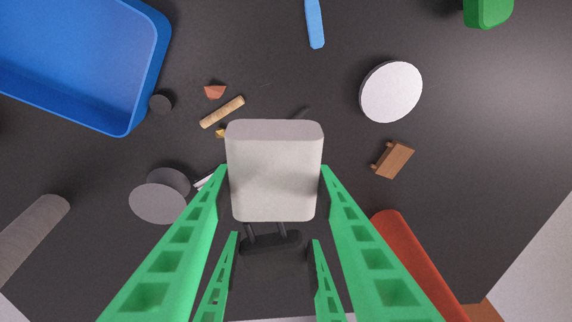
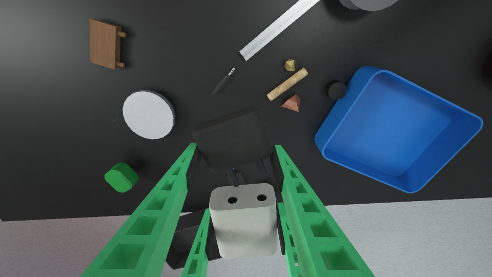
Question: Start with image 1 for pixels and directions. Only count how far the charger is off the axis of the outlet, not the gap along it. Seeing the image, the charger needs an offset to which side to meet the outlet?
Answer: The right

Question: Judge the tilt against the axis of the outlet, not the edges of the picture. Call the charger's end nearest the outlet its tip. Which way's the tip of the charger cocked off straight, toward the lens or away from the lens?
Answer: Away

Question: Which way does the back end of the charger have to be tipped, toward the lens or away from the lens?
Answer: Away from the lens

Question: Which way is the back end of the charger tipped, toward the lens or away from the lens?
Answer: Toward the lens

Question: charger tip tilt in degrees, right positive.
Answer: -14

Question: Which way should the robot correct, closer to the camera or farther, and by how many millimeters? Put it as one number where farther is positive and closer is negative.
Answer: -4.2 mm

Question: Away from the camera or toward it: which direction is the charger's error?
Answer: Away from the camera.
